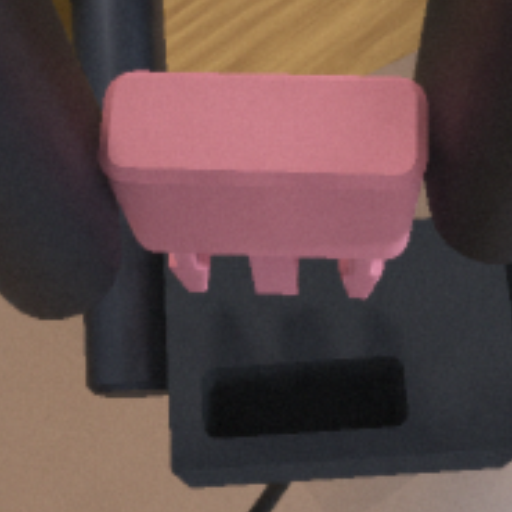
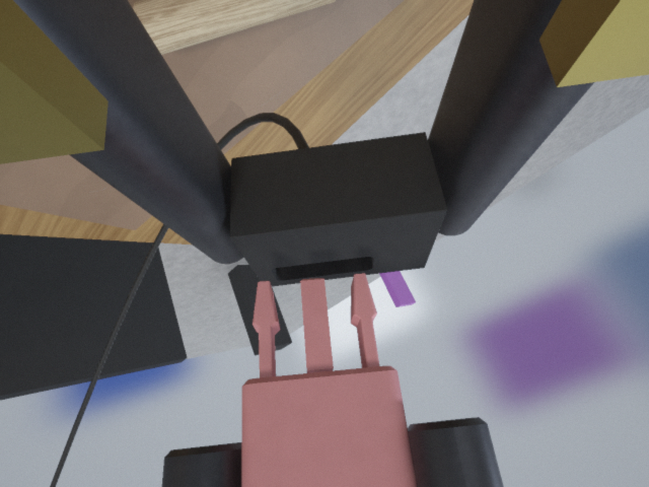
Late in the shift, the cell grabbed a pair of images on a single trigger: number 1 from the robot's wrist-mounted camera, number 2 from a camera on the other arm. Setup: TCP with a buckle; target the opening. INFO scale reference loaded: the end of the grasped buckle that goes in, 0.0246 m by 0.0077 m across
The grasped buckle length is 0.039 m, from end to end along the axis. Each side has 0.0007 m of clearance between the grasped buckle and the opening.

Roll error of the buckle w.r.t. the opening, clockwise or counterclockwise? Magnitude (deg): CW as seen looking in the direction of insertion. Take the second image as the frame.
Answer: 7 deg clockwise

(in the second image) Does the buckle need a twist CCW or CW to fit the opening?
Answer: It needs a 7° twist CCW.

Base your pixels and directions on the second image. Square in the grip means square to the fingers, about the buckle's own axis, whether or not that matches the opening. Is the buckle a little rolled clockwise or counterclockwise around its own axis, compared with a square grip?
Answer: clockwise

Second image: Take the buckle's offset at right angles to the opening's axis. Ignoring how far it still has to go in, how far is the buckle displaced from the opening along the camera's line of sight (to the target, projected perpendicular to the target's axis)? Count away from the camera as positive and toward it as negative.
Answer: -14.6 mm

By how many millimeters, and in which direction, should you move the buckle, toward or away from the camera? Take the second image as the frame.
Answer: 14.6 mm away from the camera

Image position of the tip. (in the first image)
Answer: [278, 264]

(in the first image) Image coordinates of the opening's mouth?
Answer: [303, 397]

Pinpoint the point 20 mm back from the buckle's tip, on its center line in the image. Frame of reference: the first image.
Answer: [271, 205]

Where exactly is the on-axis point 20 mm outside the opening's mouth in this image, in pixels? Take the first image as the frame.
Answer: [300, 362]

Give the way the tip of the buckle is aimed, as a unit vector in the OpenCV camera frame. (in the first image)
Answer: [0.07, 0.29, 0.95]

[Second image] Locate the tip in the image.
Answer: [312, 284]

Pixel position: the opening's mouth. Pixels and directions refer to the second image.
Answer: [323, 269]

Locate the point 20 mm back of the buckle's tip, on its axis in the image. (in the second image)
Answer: [320, 383]

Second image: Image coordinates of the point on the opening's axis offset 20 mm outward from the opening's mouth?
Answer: [331, 347]

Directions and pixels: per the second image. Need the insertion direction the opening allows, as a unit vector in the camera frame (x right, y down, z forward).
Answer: [-0.10, -0.89, 0.45]

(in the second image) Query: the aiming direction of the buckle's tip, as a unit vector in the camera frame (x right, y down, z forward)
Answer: [-0.10, -0.89, 0.45]

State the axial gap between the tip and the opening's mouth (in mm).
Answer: 9.2

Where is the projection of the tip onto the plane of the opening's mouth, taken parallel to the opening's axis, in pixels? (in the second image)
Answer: [308, 245]

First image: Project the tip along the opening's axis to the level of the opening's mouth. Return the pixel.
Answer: [280, 286]
